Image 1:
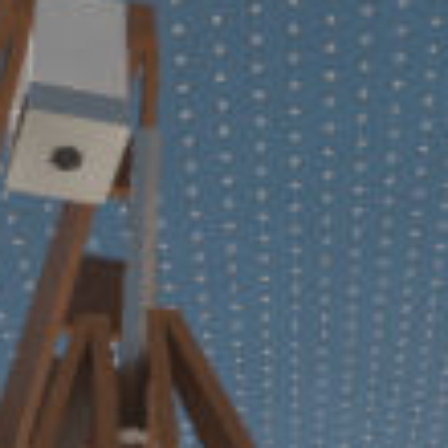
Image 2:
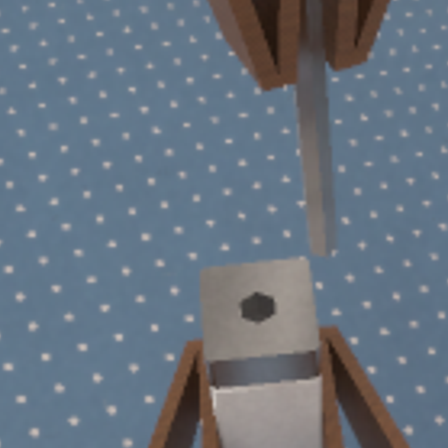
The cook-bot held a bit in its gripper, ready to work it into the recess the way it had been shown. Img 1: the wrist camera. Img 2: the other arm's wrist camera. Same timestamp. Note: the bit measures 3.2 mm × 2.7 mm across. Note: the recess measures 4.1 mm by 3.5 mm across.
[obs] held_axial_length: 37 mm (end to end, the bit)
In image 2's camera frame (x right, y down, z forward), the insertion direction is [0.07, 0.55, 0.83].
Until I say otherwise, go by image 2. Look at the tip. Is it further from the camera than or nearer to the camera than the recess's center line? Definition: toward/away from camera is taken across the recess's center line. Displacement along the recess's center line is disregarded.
further

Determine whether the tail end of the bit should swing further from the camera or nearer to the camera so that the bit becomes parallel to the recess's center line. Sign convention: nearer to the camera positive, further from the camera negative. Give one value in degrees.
-7

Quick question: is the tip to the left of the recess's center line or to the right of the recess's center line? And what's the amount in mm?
7.1 mm right

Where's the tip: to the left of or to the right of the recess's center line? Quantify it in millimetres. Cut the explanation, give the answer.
7.1 mm right

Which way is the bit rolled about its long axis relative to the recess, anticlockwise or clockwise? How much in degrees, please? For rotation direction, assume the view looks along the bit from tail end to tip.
Unclear from this view: somewhere between 8° clockwise and 23° anticlockwise. I'd look again from closer, or from another side.

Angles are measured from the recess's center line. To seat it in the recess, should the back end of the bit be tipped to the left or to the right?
right

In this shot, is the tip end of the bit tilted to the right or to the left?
It's tilted to the right.
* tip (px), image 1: (147, 135)
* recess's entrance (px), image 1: (66, 158)
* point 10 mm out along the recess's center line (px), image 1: (65, 222)
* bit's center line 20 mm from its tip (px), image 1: (139, 284)
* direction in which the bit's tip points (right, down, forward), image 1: [0.03, -0.84, 0.55]
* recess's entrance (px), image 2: (257, 307)
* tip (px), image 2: (322, 246)
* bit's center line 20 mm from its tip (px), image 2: (312, 119)
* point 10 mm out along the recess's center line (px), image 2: (250, 241)
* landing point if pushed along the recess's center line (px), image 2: (323, 253)
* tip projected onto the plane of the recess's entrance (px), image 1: (146, 128)
